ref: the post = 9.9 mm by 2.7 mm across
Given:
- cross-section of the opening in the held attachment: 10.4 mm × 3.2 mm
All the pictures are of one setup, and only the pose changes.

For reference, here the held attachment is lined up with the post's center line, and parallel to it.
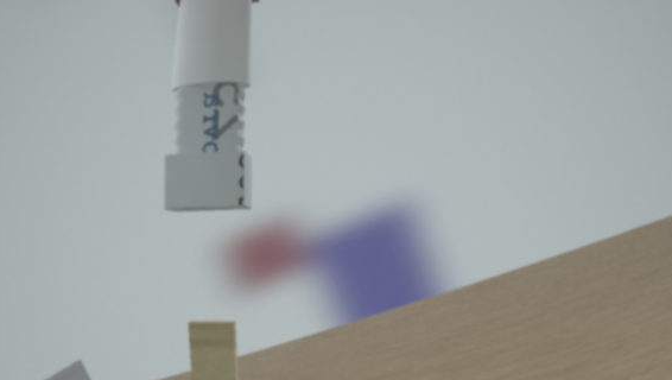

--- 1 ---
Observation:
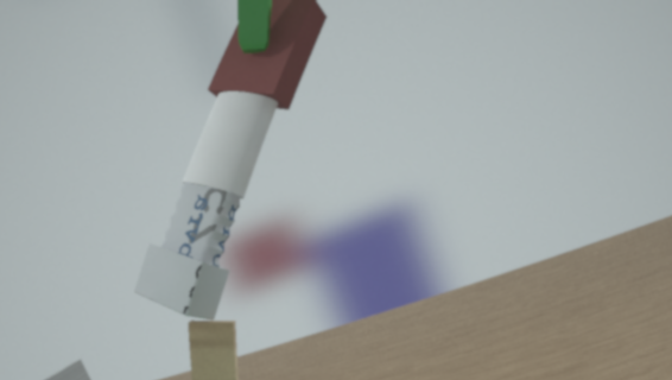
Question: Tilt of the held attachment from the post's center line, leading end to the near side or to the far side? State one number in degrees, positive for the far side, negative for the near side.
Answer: -2
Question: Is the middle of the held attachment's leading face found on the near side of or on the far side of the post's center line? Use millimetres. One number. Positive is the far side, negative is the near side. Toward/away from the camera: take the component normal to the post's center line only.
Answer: +3
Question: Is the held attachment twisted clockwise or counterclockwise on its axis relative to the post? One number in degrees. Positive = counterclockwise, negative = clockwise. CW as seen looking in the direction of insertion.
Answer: -25
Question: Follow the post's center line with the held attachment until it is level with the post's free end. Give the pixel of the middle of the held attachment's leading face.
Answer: [173, 320]

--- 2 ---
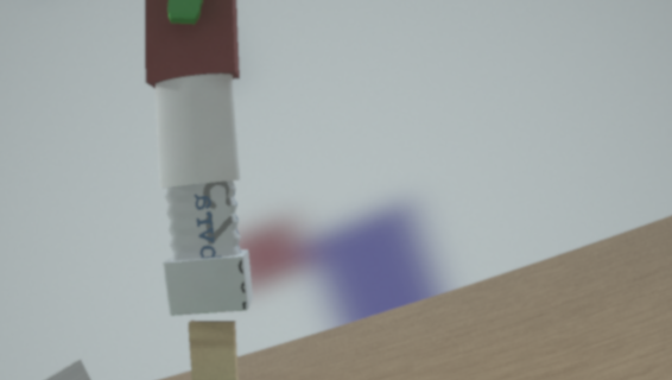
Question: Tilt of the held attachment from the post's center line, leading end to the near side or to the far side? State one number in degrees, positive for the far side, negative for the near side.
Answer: +5
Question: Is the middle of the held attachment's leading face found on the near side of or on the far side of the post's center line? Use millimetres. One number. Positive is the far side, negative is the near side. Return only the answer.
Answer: +2
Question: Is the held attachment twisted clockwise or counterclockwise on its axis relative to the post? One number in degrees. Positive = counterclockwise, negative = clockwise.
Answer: +2
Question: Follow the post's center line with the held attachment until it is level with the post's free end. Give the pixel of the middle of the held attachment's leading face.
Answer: [212, 319]
